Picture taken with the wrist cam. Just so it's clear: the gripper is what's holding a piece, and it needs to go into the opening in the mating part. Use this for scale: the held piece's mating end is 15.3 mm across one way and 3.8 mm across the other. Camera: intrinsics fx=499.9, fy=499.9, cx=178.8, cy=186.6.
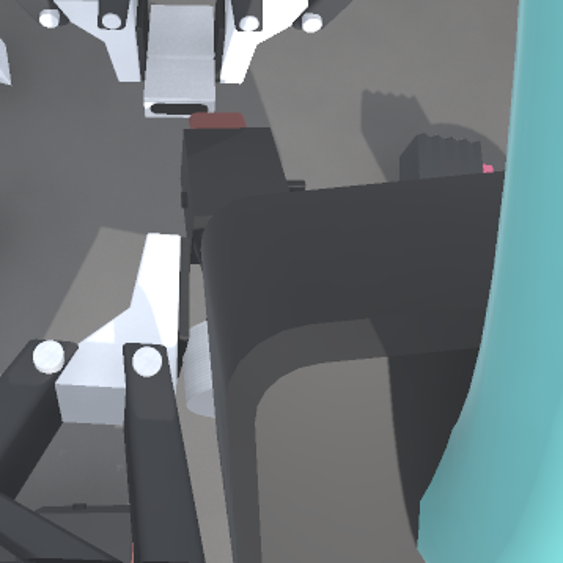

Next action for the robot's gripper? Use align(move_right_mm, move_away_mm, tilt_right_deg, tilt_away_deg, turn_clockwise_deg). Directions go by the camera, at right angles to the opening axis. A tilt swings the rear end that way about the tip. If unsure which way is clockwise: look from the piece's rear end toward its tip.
align(-10.0, -1.2, -6, 10, -2)
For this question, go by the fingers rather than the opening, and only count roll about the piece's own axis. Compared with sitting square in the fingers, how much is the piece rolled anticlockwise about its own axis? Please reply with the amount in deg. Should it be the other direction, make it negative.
3
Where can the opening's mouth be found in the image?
[179, 109]
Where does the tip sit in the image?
[216, 117]
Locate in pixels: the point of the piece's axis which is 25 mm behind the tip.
[229, 184]
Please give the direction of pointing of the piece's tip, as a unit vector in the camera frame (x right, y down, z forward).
[-0.08, -0.73, 0.68]
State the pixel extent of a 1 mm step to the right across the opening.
3.7
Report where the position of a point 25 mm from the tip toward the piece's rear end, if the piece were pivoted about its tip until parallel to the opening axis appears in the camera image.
[218, 195]
